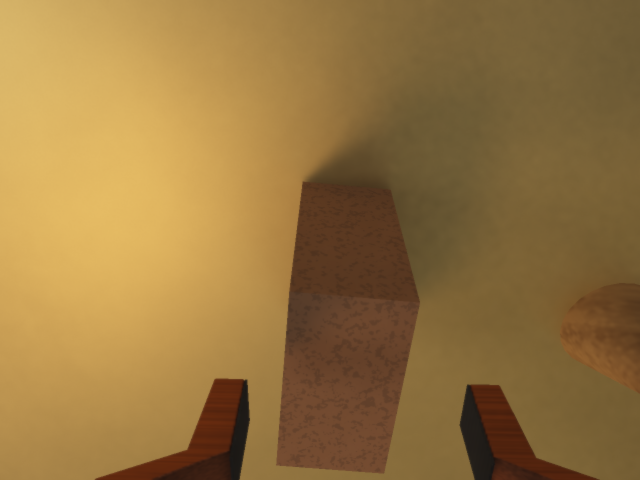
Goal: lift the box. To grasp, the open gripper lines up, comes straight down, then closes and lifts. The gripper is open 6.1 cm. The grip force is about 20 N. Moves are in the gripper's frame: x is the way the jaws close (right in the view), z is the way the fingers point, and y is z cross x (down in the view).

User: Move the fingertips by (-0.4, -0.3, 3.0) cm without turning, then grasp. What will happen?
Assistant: It's held firmly, and lifts cleanly.

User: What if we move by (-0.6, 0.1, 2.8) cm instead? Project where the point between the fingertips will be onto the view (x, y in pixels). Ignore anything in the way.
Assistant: (333, 344)

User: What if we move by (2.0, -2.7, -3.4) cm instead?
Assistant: (464, 424)

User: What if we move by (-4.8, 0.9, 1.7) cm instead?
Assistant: (203, 383)

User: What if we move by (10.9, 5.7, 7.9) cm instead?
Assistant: (580, 375)
